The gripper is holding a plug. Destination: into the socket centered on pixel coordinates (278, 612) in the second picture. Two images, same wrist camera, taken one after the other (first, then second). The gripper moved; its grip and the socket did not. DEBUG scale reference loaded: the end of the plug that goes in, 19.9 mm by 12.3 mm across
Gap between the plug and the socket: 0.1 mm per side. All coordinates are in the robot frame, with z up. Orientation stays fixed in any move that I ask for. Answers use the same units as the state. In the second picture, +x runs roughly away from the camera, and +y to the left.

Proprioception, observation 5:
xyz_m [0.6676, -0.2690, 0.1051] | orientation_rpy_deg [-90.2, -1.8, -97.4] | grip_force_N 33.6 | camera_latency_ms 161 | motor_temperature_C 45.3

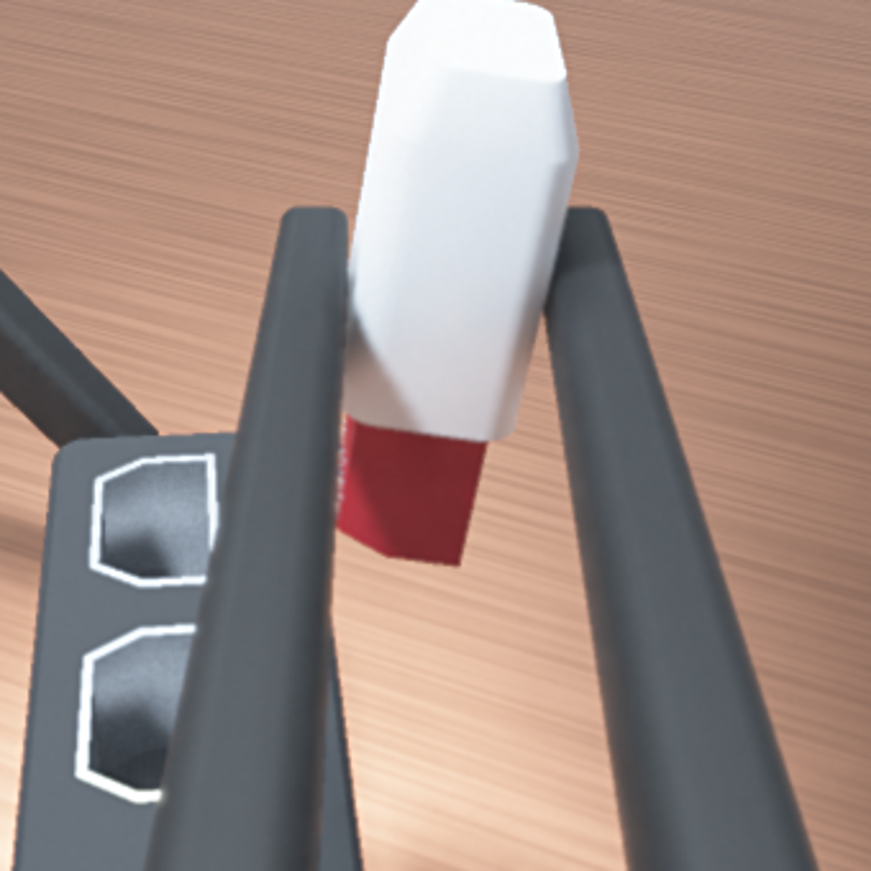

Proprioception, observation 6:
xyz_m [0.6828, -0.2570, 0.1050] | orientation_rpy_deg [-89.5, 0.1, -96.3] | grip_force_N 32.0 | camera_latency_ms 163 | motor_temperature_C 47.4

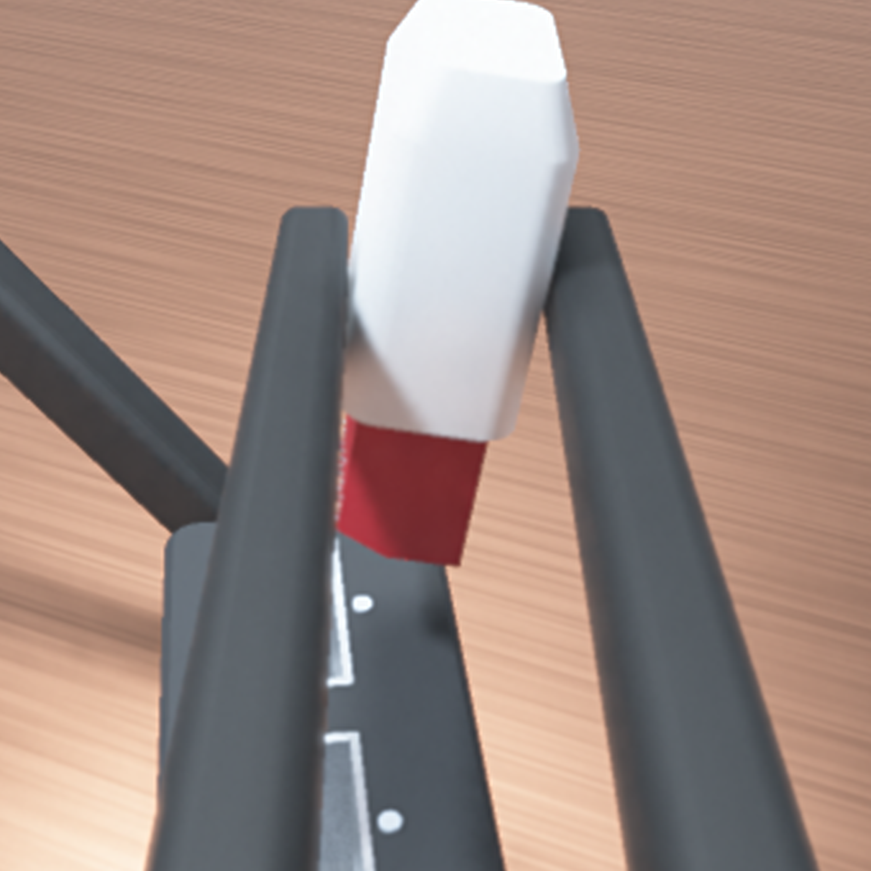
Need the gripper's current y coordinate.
-0.2570
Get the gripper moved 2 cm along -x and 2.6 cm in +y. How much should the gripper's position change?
[-0.0200, 0.0260, 0.0000]
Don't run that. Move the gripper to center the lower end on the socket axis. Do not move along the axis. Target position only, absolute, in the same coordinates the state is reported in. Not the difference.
[0.6850, -0.2443, 0.1050]
